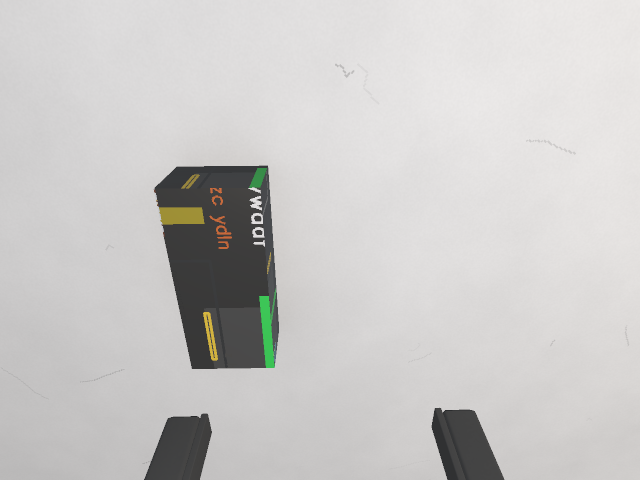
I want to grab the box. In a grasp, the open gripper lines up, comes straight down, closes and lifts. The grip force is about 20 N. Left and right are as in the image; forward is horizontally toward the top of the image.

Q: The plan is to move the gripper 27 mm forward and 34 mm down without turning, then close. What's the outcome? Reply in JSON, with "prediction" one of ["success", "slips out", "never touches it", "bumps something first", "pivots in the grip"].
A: {"prediction": "bumps something first"}

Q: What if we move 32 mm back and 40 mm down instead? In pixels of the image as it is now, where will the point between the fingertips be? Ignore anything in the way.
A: [319, 389]

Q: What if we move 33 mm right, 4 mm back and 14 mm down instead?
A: [413, 392]

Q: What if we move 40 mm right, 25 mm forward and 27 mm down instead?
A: [434, 303]

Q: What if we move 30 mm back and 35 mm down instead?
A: [320, 395]

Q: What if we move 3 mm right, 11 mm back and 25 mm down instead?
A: [328, 381]
